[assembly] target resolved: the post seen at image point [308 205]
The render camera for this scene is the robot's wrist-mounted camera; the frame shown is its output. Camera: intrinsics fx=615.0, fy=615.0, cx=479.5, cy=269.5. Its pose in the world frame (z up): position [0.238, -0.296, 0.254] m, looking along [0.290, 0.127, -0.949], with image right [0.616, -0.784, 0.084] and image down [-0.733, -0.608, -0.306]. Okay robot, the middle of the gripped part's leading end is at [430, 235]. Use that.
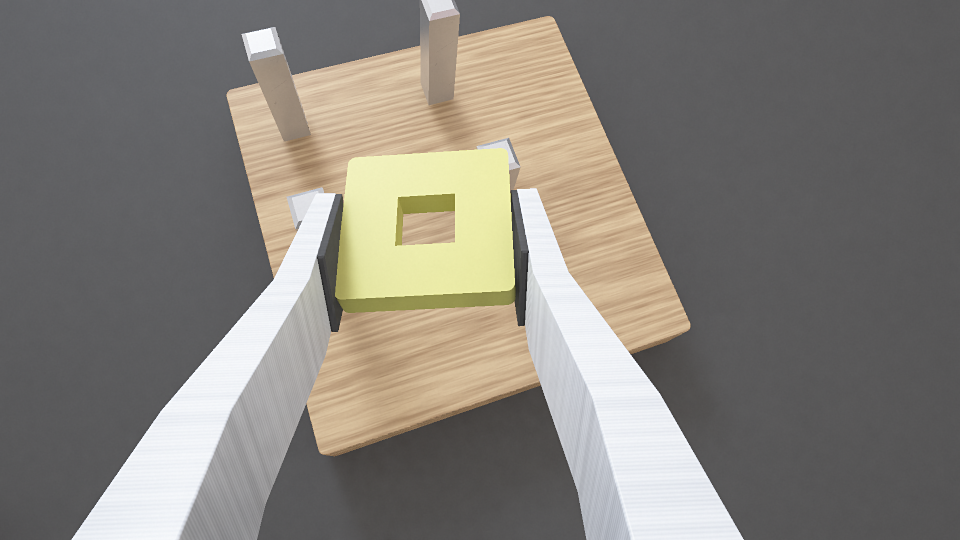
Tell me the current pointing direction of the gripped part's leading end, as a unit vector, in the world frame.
[-0.06, -0.25, -0.97]
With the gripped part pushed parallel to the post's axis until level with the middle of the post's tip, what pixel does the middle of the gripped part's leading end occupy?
[428, 301]
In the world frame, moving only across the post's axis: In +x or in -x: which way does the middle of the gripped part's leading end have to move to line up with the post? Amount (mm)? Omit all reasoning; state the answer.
-x, 0.2 mm
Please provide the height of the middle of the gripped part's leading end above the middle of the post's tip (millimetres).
53.8 mm
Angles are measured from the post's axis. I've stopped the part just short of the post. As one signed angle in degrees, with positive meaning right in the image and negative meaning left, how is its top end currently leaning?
-5°
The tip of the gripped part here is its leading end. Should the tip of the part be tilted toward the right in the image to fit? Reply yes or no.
no
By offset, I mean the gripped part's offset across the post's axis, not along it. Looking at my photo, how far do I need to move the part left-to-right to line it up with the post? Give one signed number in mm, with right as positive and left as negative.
-27.1 mm
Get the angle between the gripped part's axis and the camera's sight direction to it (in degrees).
34°
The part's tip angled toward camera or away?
toward
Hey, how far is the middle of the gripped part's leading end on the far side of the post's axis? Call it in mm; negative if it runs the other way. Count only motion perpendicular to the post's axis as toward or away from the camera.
-38.9
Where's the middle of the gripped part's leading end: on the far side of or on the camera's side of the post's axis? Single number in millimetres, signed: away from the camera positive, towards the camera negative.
-38.9
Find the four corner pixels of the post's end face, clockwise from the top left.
[291, 197], [318, 190], [324, 214], [298, 221]
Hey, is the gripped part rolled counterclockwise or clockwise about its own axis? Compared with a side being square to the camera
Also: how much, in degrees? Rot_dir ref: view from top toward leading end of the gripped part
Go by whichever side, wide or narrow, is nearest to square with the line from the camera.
clockwise, 14°
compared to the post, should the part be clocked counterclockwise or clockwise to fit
counterclockwise
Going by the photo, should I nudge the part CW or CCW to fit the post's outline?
Nudge it 18° CCW.
